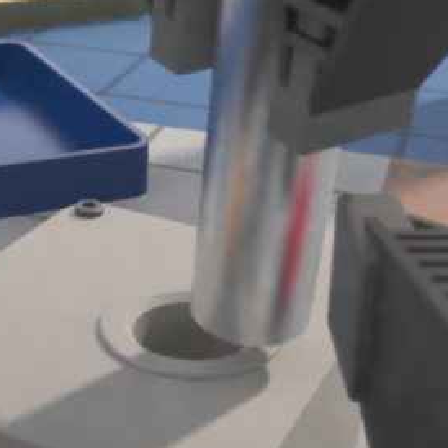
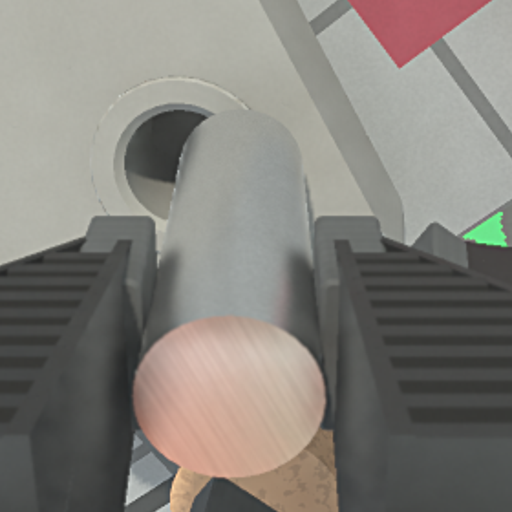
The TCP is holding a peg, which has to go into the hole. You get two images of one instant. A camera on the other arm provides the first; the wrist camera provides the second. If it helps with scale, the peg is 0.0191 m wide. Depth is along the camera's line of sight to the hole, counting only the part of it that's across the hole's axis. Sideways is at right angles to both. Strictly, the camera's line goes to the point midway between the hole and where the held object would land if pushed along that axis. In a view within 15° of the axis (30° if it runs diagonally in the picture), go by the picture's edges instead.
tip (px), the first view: (250, 308)
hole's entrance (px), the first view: (191, 323)
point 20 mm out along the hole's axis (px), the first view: (197, 215)
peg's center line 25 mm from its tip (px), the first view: (268, 170)
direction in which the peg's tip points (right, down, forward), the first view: [-0.06, 0.83, 0.55]
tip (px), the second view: (241, 168)
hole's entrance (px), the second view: (181, 171)
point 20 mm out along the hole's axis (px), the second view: (156, 213)
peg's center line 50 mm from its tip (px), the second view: (233, 325)
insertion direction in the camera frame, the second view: [0.11, -0.40, 0.91]
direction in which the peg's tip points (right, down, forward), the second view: [0.00, -0.44, 0.90]
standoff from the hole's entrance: 7.3 mm
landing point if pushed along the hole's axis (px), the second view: (247, 154)
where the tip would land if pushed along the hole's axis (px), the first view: (246, 348)
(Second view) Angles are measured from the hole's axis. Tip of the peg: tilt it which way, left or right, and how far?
7° to the right
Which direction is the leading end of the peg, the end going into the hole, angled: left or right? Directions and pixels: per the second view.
left
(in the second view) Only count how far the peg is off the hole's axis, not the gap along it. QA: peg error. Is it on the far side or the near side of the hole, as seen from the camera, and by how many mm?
Near side, 7.7 mm
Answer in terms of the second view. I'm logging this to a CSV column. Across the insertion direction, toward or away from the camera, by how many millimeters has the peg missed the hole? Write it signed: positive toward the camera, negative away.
7.7
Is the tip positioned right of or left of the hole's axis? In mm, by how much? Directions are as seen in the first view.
right, 9.4 mm
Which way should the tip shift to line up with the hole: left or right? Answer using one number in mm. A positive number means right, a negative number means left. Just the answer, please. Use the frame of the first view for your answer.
-9.4
